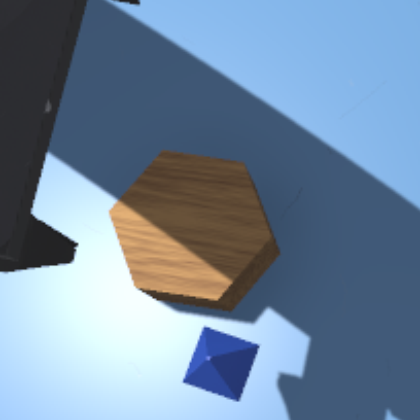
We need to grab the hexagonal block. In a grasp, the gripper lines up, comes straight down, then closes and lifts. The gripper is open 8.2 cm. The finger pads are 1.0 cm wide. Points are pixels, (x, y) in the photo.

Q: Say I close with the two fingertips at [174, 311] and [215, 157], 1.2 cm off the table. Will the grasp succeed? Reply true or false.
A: true
